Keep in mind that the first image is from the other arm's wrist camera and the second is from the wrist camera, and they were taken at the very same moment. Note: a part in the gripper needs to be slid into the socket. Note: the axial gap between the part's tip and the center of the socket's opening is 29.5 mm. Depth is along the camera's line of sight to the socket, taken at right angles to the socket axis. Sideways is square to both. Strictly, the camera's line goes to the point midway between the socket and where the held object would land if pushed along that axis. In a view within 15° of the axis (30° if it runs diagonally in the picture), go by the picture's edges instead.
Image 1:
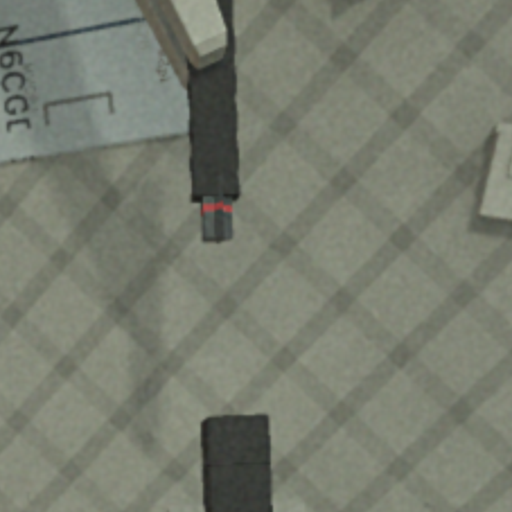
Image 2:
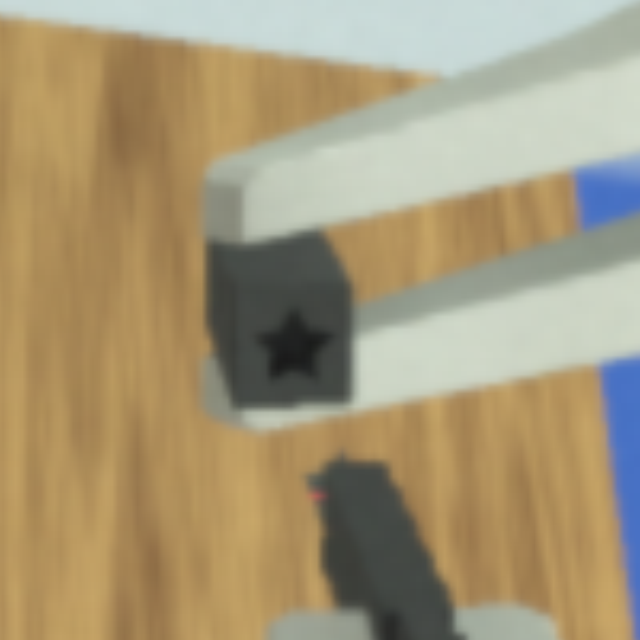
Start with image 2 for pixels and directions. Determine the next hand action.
Shift the part 0.8 mm right and 1.7 mm closer to the camera. Then guide it straight in.
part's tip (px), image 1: (216, 239)
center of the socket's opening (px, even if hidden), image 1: (234, 417)
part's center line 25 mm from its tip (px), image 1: (211, 89)
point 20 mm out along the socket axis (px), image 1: (230, 296)
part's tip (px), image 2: (340, 485)
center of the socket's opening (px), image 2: (293, 347)
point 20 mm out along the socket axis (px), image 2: (325, 419)
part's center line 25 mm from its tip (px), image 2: (393, 610)
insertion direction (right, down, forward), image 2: [0.02, -0.35, 0.94]
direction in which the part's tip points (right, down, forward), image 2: [0.02, -0.35, 0.94]
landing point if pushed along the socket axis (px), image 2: (292, 371)
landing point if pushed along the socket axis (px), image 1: (222, 417)
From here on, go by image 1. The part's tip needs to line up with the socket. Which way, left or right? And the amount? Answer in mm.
right, 1.9 mm
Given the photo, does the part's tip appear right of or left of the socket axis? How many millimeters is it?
left, 1.9 mm
